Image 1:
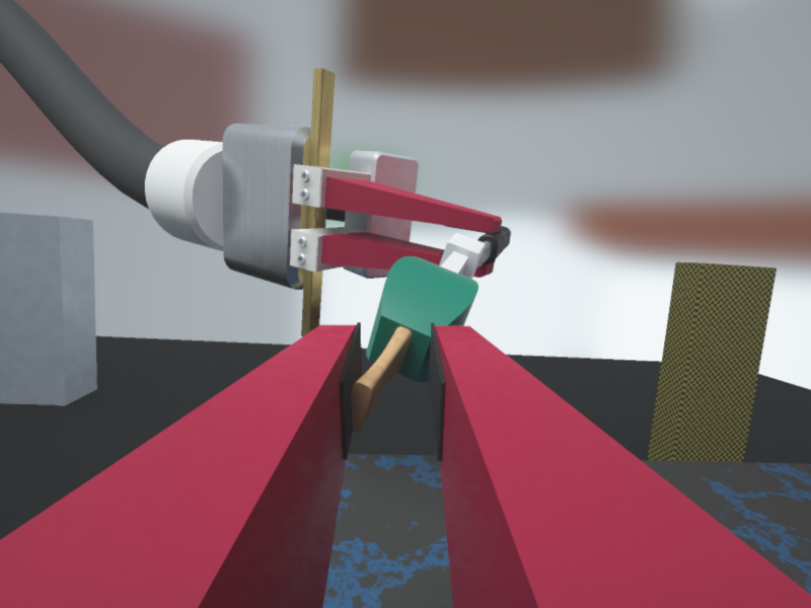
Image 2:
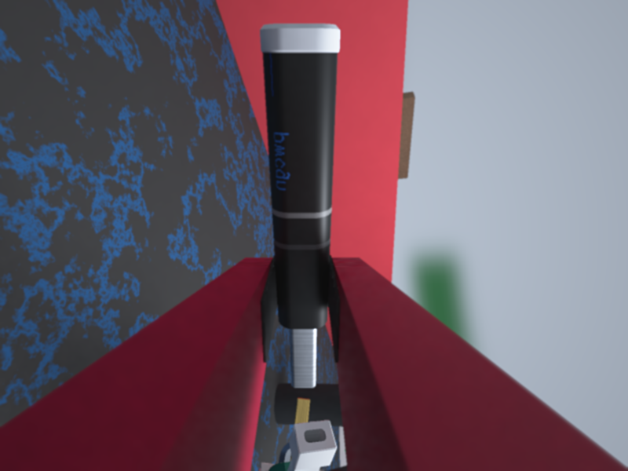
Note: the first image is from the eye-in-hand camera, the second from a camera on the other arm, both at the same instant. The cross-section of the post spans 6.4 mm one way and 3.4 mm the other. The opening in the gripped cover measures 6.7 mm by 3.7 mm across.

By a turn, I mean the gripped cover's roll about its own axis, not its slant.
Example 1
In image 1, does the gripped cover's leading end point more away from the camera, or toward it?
away
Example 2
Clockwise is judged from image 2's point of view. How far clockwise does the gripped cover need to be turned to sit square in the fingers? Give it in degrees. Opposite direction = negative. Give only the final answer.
+15
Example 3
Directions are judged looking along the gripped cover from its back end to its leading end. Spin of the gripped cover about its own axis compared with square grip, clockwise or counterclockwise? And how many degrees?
15 deg clockwise
